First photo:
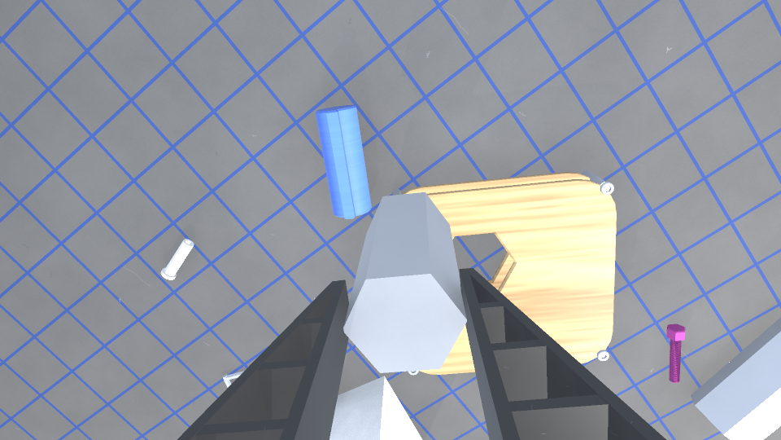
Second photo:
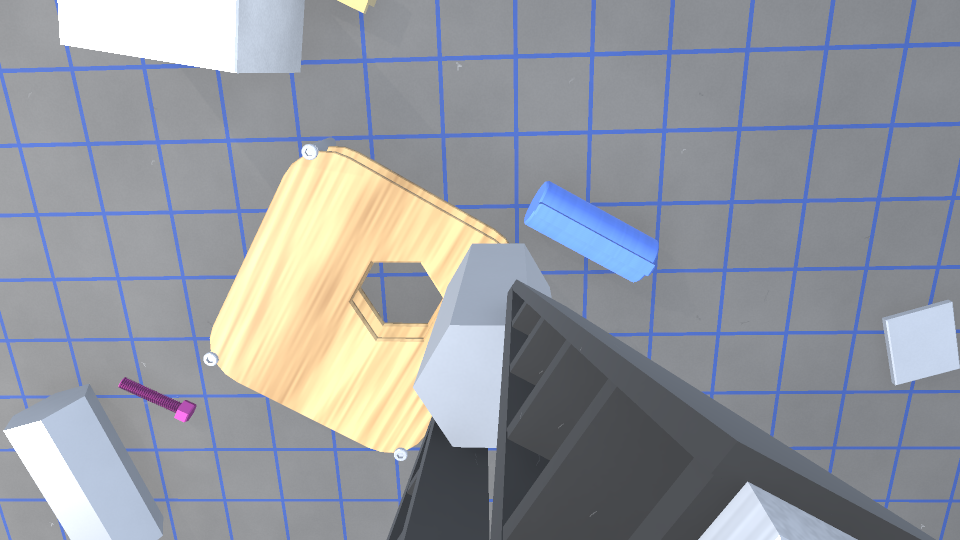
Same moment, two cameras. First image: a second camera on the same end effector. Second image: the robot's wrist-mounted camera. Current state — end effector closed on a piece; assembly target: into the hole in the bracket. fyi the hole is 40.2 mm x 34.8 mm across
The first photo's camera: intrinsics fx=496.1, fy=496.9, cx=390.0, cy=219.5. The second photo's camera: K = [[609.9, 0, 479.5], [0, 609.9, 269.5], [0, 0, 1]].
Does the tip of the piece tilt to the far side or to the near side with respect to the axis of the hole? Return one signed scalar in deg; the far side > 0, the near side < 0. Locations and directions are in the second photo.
+1
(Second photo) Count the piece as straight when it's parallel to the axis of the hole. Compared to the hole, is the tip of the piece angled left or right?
Right.
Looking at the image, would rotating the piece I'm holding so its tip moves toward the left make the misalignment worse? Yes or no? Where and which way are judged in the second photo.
No
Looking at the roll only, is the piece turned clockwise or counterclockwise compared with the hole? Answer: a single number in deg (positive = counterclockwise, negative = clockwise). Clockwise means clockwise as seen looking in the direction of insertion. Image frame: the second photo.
+1
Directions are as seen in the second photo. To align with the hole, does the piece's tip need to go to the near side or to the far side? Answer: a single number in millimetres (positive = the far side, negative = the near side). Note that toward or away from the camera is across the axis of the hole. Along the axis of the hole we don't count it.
+23.6
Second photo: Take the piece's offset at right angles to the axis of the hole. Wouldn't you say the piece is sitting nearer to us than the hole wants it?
Yes
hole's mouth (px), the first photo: (476, 266)
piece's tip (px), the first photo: (407, 228)
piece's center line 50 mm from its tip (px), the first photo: (406, 275)
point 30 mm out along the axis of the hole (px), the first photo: (484, 291)
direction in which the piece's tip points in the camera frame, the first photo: [0.05, -0.34, 0.94]
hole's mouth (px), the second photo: (398, 302)
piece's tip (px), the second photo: (498, 286)
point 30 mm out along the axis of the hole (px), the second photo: (385, 330)
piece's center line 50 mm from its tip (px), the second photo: (494, 335)
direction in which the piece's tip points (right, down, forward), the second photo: [0.05, -0.28, 0.96]
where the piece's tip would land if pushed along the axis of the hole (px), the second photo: (498, 272)
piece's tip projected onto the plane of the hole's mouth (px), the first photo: (407, 217)
